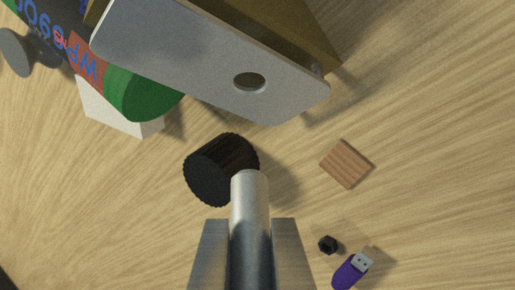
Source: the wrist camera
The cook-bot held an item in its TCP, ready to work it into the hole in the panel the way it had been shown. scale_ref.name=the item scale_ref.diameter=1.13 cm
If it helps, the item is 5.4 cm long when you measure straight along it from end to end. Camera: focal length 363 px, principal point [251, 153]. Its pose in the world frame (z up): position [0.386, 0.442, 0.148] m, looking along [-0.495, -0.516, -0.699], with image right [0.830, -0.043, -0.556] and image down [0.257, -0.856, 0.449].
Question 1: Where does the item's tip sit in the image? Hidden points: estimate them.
[249, 173]

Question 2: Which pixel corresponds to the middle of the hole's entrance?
[249, 83]

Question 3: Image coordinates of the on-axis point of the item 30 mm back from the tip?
[250, 275]

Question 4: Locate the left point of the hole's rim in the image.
[233, 83]

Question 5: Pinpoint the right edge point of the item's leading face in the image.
[261, 173]

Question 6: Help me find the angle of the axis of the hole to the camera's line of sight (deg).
54°

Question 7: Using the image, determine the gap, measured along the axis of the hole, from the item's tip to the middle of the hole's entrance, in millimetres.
45 mm

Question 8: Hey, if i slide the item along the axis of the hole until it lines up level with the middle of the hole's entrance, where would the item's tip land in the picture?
[250, 57]

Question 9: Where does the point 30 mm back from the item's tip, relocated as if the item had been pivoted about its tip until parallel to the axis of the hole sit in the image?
[248, 276]

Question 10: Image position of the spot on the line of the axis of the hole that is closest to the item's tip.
[248, 190]

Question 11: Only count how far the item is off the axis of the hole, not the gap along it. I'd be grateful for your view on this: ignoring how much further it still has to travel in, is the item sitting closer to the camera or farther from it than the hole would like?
closer

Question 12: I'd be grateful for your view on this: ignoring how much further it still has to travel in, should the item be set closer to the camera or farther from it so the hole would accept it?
farther

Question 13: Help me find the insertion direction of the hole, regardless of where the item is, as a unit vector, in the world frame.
[-0.44, 0.55, -0.71]

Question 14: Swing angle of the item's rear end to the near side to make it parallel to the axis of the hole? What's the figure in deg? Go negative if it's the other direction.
-2

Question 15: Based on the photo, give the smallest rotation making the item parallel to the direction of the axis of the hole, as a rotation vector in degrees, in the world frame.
[1, -1, -1]

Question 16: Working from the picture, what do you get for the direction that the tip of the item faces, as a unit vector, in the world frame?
[-0.47, 0.53, -0.71]
